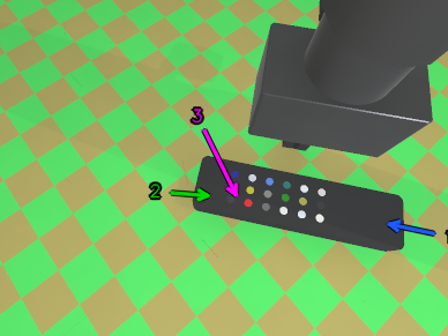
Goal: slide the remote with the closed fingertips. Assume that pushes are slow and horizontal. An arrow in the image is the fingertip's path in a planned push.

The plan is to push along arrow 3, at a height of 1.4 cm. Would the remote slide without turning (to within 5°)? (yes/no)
no
